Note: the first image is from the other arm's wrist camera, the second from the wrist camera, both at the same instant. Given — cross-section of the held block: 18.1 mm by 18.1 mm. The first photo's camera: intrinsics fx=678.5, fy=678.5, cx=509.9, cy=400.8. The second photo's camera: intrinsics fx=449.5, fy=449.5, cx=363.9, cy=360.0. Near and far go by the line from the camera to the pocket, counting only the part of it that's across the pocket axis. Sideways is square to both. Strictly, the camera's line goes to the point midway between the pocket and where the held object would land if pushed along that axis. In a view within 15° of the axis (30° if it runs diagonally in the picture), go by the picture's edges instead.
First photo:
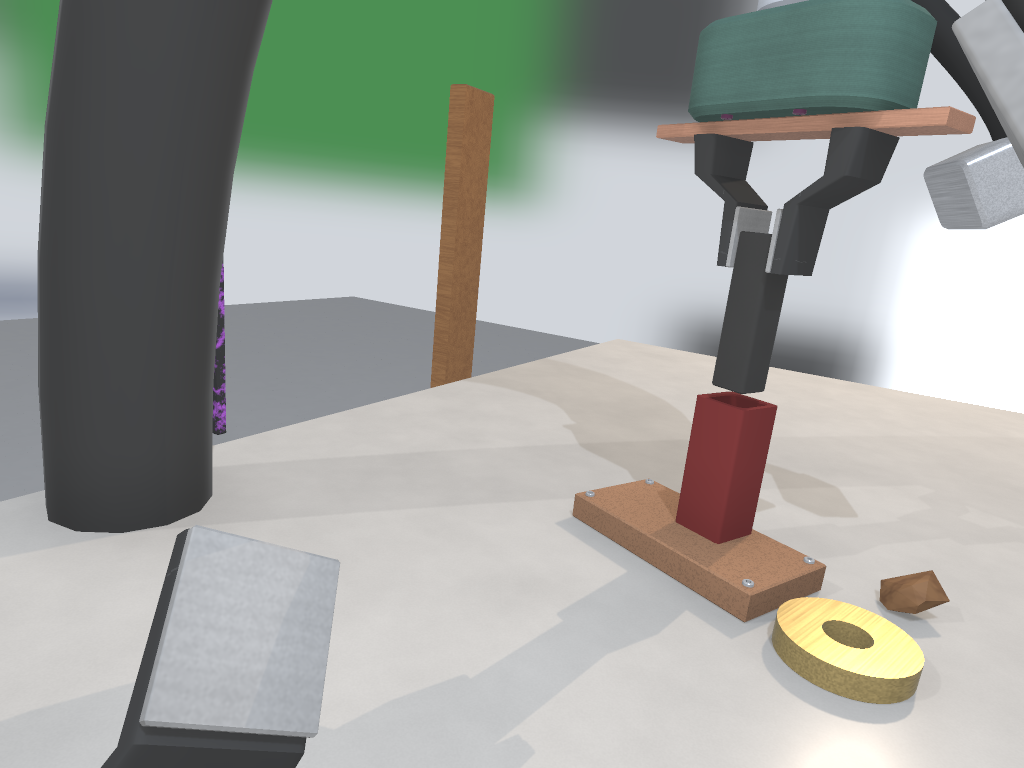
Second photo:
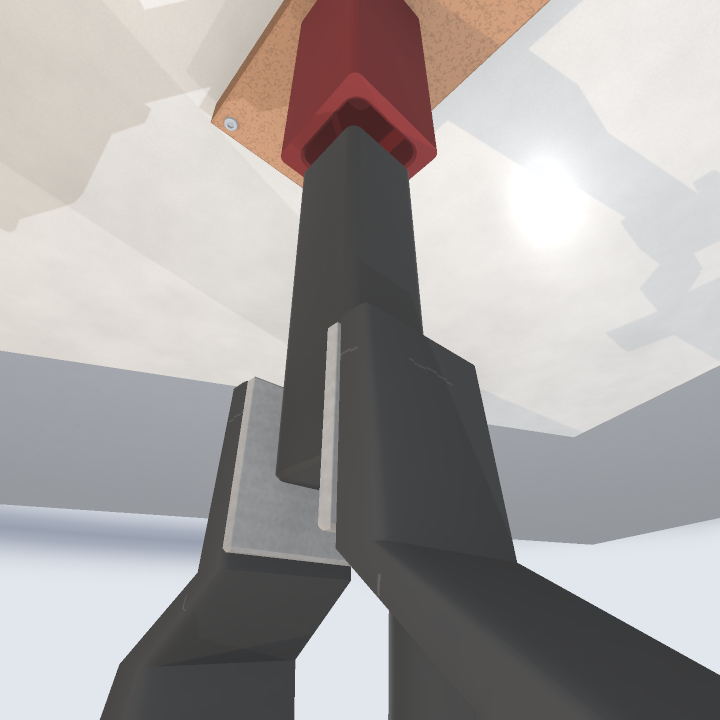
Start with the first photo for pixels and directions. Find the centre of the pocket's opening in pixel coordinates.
(737, 400)

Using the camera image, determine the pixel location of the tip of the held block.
(737, 388)

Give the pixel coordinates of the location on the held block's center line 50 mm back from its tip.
(759, 279)

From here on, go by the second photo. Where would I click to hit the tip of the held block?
(356, 173)

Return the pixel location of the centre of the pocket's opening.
(358, 155)

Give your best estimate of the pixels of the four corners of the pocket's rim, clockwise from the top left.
(355, 93), (419, 153), (360, 204), (298, 157)

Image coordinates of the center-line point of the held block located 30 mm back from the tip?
(355, 273)

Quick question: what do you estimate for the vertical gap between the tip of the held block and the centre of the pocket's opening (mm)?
5.7 mm

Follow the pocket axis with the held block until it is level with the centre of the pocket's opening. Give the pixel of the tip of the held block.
(356, 158)

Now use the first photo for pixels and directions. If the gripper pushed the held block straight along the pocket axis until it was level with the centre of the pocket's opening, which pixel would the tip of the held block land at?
(735, 399)

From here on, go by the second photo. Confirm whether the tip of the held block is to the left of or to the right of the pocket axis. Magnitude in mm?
left, 0.6 mm

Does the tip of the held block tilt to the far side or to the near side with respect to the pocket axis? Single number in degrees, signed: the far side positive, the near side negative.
0

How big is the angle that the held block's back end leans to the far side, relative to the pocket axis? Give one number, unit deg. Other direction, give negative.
0

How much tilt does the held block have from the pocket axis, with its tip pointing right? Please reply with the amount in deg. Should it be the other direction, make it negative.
-1

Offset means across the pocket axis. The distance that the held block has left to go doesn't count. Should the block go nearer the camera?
Yes
